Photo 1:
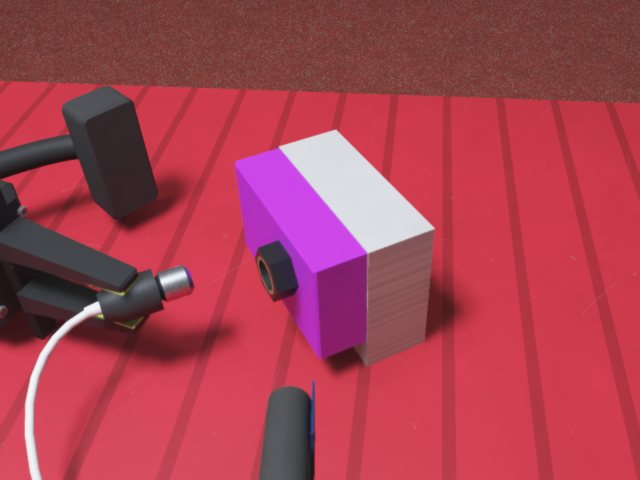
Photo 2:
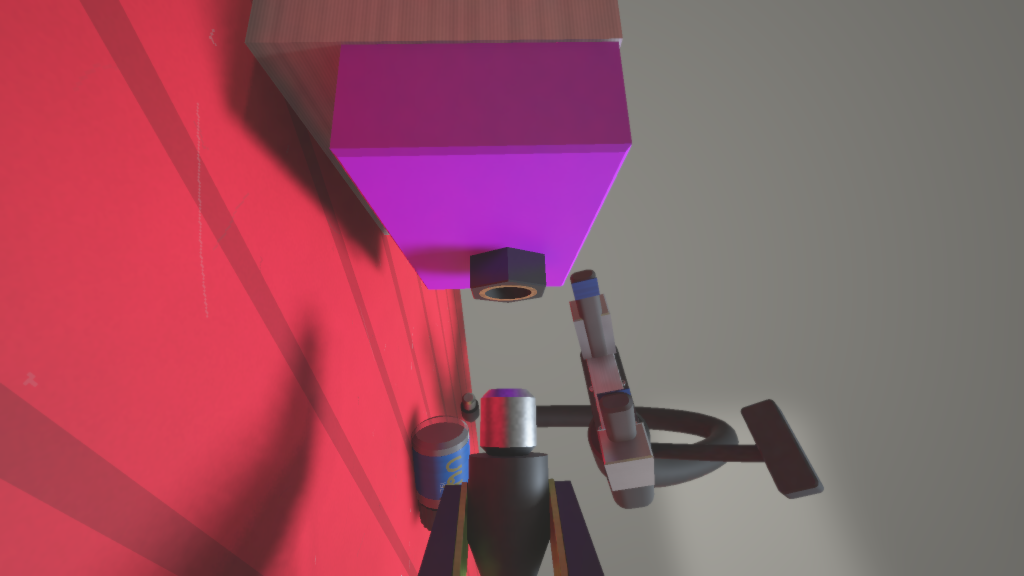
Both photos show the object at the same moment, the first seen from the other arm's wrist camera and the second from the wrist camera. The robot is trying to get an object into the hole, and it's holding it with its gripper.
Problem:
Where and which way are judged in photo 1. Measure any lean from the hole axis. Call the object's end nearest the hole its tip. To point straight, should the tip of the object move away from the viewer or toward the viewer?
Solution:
away

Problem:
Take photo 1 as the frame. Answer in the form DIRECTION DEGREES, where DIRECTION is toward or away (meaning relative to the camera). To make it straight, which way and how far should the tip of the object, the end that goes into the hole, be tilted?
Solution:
away 3

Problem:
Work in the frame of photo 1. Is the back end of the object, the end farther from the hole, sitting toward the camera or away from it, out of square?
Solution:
Away from it

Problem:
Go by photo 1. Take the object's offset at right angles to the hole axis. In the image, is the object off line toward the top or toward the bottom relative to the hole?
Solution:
Toward the top

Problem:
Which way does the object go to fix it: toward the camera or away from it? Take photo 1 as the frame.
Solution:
Toward the camera, 10.8 mm.
